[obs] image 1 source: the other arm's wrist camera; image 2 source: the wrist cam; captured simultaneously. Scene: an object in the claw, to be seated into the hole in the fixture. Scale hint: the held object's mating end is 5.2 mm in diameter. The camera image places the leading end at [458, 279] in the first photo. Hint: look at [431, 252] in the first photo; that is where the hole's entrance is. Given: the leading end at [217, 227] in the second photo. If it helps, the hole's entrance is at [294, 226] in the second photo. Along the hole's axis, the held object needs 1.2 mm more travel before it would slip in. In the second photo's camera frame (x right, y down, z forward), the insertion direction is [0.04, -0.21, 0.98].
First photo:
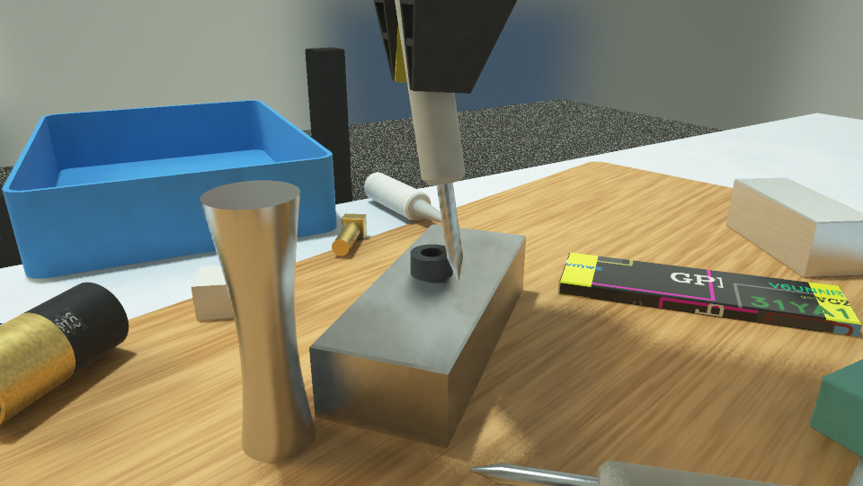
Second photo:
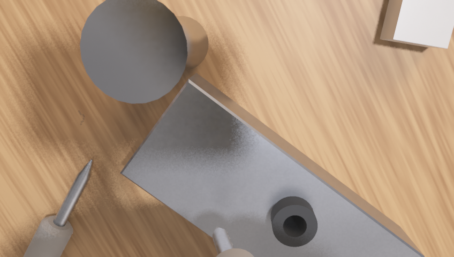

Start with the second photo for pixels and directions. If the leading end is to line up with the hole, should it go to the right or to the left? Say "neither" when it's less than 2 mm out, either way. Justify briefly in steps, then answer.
Leading end at [217, 227], hole at [294, 226]
Gap along the axis ≈ 1.2 mm
Pushed straight in, it lands at [217, 226]
Its miss has a component of 77.5 px to the left
Scale that way ≈ 2.89 px/mm
Offset = 77.5 / 2.89 = 26.8 mm
=> Right
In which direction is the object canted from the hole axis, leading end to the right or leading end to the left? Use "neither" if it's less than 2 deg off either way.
Left
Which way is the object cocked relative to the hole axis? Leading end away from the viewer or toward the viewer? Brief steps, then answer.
If it were straight, the object would be seen about 26° from end-on
It's seen about 22° from end-on
Its rear end leans 26 - 22 = 4° toward the viewer, so its leading end points away from the viewer
=> Away
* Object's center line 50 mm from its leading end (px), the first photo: [436, 124]
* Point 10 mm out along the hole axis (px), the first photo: [431, 226]
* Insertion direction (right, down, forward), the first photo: [0.00, 0.93, 0.38]
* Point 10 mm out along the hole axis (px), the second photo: [298, 239]
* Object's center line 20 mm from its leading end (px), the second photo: [225, 251]
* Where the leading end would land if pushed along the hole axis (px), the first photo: [458, 282]
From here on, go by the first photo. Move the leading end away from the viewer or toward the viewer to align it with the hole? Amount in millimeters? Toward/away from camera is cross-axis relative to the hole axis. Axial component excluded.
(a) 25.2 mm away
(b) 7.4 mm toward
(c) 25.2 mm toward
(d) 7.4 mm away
a
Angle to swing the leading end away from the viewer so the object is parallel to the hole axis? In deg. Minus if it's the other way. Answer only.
9
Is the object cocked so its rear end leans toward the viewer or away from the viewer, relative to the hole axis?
Away
